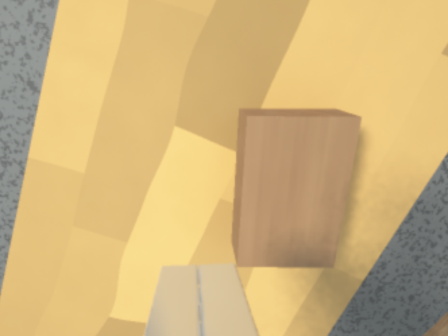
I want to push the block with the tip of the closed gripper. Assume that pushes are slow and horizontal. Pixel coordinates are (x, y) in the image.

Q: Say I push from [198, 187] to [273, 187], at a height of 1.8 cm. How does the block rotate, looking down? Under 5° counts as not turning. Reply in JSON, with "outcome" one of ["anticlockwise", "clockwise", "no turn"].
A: {"outcome": "no turn"}
